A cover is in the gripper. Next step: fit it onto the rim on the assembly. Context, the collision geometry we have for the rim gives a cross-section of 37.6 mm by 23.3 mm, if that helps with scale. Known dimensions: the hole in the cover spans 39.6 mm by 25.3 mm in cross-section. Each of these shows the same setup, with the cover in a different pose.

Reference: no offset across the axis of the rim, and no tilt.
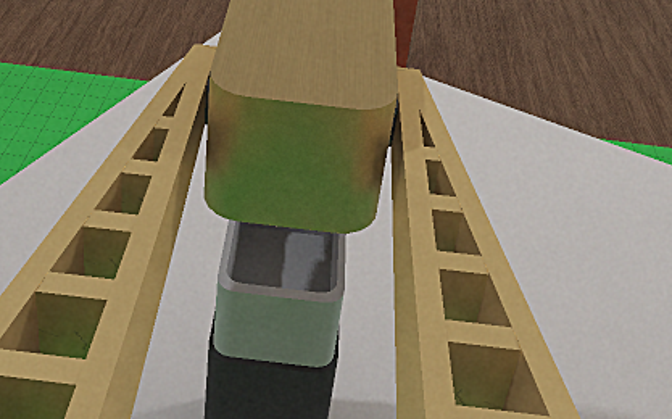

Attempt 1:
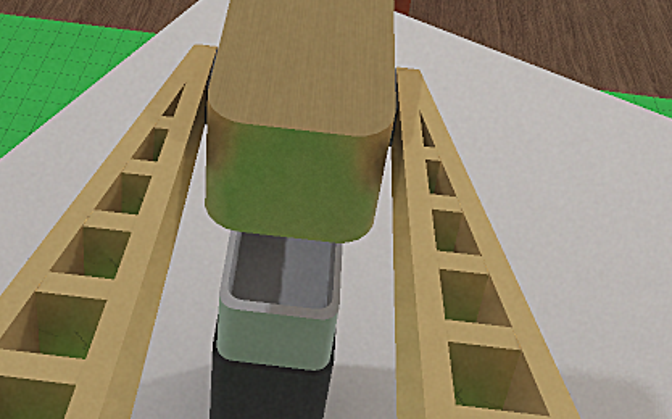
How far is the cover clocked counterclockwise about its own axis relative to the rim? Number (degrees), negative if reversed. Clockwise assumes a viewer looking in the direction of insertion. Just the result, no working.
0
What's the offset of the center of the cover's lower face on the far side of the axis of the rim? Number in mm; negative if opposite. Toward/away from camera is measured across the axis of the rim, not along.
0
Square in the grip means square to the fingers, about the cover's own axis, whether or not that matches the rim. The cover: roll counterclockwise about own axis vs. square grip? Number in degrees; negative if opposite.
0
